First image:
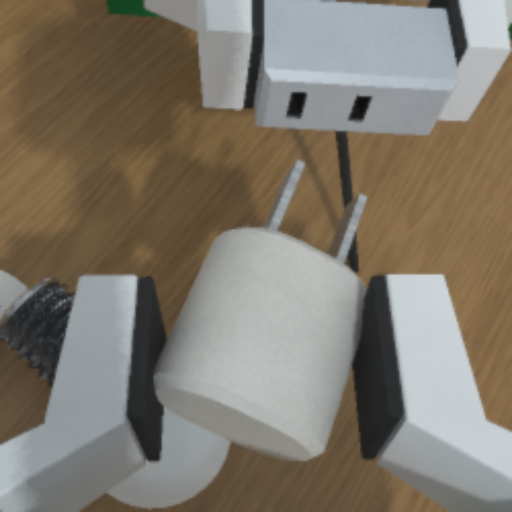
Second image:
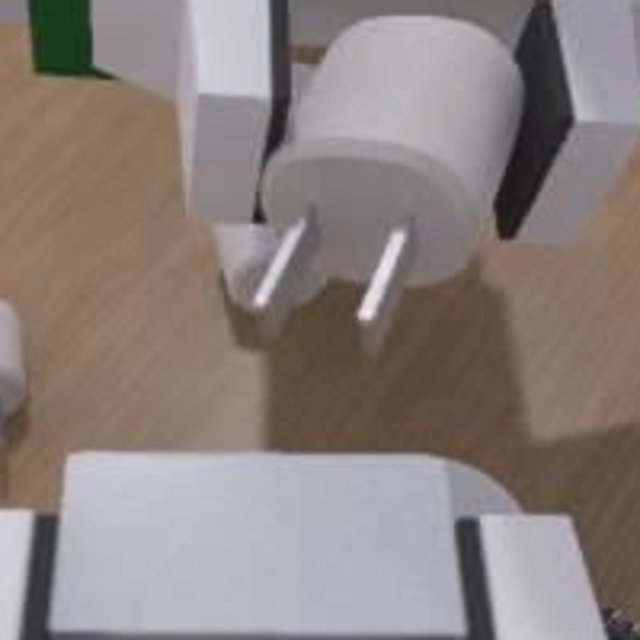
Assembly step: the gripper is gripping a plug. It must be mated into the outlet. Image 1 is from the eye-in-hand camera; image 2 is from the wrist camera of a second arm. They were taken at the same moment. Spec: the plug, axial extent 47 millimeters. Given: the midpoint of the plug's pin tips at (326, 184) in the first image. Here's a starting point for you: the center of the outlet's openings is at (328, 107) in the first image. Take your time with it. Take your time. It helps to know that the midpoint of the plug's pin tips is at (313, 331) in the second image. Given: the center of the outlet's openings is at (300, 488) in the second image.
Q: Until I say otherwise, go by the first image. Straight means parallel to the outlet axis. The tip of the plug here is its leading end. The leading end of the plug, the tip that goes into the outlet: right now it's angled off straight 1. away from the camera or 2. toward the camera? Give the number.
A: 1
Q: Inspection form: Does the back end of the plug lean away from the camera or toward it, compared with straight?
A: The back end leans 5° toward the camera.
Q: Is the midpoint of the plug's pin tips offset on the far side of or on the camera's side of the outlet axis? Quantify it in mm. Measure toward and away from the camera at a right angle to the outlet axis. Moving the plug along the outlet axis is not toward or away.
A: Camera's side, 3 mm
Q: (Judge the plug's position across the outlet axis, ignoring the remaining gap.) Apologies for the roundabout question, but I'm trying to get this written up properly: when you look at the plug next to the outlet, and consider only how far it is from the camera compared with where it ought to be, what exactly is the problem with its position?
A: It's too close to the camera
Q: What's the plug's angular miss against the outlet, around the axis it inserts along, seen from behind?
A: 14 degrees clockwise
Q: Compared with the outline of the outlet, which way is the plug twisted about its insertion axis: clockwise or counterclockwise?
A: It's twisted clockwise.
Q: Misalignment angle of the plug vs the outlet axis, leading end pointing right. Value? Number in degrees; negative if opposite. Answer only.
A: 21
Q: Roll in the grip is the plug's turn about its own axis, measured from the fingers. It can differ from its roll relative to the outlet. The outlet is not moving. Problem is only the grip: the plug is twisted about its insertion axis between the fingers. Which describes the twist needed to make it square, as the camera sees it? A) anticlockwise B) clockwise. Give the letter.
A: A
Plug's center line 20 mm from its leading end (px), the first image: (289, 277)
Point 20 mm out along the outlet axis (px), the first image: (334, 193)
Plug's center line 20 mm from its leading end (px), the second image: (365, 216)
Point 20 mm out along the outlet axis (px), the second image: (295, 341)
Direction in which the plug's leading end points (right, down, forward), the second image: [-0.37, 0.78, -0.51]
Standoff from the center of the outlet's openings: 20 mm
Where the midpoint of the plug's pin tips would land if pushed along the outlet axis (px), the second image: (321, 477)
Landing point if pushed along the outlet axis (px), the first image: (320, 99)
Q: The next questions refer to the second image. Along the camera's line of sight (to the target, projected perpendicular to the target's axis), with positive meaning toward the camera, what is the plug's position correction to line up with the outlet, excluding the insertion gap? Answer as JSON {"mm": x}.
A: {"mm": -2}
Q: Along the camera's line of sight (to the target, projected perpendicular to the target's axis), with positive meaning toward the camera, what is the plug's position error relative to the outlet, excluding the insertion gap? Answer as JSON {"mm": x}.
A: {"mm": 2}
